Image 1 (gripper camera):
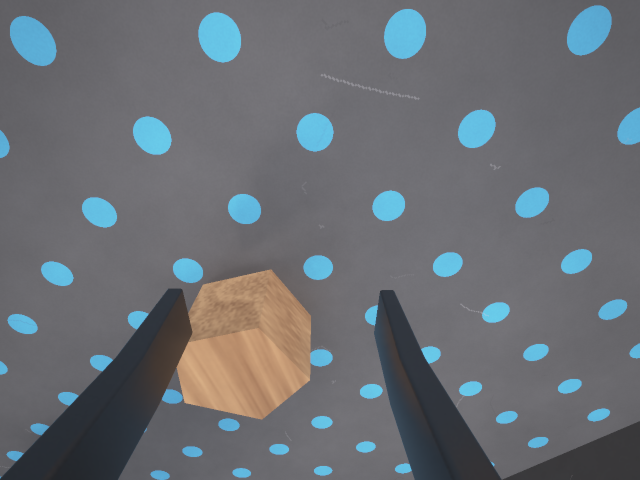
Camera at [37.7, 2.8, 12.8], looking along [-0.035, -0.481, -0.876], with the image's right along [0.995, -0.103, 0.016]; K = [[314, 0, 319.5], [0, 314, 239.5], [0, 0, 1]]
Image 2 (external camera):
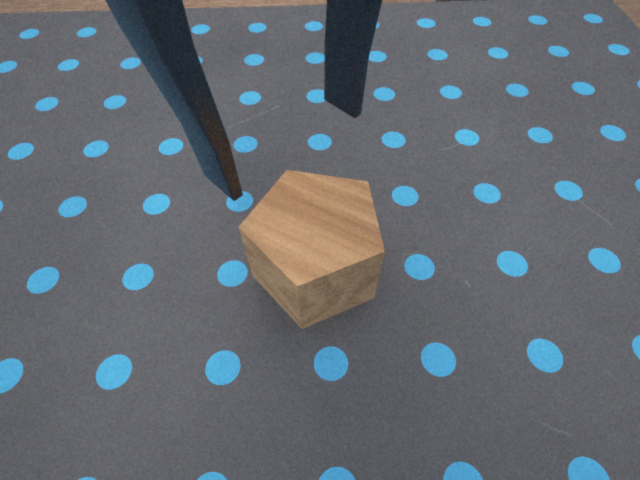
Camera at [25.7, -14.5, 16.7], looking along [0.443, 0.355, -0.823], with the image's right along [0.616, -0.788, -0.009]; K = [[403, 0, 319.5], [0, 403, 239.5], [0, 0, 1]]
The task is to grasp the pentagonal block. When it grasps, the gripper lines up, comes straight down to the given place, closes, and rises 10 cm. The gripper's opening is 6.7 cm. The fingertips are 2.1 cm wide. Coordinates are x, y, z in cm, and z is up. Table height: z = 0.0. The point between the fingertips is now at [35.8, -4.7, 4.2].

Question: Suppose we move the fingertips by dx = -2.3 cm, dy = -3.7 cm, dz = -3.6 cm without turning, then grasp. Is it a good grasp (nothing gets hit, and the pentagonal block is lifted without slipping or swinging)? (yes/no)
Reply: yes

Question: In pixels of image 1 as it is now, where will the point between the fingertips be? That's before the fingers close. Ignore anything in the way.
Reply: [256, 324]
